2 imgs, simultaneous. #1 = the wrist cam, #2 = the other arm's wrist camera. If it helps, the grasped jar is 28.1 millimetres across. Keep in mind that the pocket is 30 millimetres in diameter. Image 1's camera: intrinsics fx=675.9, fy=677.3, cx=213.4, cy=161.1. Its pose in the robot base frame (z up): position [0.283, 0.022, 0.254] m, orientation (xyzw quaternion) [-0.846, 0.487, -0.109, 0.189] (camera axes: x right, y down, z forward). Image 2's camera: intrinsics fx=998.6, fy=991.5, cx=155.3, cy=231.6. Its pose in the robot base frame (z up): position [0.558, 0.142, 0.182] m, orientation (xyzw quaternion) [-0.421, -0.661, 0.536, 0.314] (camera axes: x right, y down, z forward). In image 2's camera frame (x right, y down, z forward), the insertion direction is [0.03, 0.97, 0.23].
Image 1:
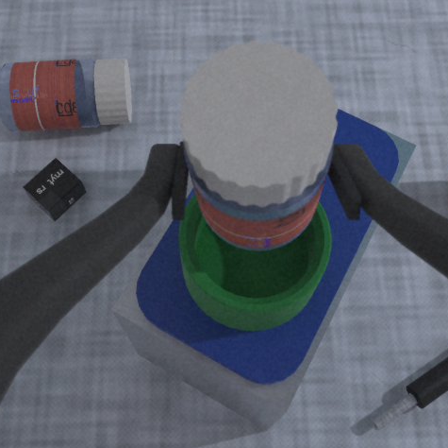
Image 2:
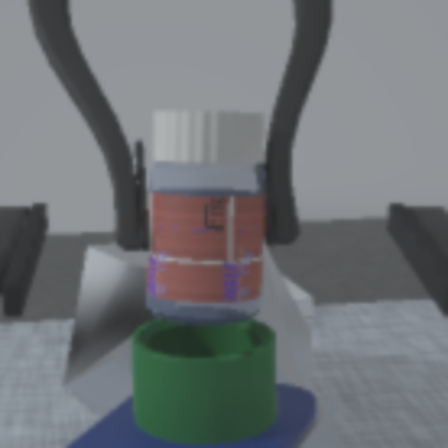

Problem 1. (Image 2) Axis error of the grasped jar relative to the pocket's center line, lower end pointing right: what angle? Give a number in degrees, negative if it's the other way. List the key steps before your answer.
Lower end at (204, 315)
50 mm back along its center line: (209, 114)
If it were straight, that would be at (199, 115)
The difference has a component of 10.3 px right
At about 4.17 px/mm, that's 10.3 / 4.17 = 2.5 mm
Its top leans asin(2.5 / 50) = 3° that way, so its lower end points left
So: -3

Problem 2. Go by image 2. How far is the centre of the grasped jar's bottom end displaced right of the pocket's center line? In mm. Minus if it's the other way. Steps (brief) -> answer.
Lower end at (204, 315), pocket at (203, 334)
Gap along the axis ≈ 7.8 mm
Pushed straight in, it lands at (204, 344)
Its miss has a component of 1.3 px right
Scale that way ≈ 3.94 px/mm
Offset = 1.3 / 3.94 = 0.3 mm
So: 0.3

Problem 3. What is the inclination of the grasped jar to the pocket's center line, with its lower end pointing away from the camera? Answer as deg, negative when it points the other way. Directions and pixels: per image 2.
-7

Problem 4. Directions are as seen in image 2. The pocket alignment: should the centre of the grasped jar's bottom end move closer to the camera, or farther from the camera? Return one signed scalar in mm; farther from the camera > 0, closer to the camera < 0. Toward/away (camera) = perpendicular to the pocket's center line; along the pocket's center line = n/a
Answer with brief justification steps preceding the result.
Image 2: lower end at (204, 315), pocket at (203, 334)
Image 1: lower end at (257, 194), pocket at (255, 235)
Let g be the gap along the axis, d the offset away from image 2's camera, and s the offset to the right in image 2
s ≈ 0.3 mm
In image 2 it looks 4.8 mm out along the axis: 0.94 g + 0.33 d = 4.8
In image 1 it looks 9.7 mm out along the axis: 0.33 g - 0.94 d - 0.08 s = 9.7
Solving: g = 7.8 mm, d = -7.6 mm
So: 7.6
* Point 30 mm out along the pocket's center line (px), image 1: (263, 187)
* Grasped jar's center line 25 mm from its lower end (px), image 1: (257, 160)
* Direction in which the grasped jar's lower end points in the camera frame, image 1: [0.06, 0.32, 0.95]
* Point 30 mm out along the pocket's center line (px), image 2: (200, 222)
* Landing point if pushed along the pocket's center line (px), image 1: (255, 206)

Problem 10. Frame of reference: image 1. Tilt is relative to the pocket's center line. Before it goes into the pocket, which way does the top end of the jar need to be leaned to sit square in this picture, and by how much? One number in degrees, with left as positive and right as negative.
-2°

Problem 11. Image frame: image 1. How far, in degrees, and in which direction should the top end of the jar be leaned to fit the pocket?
2° to the right
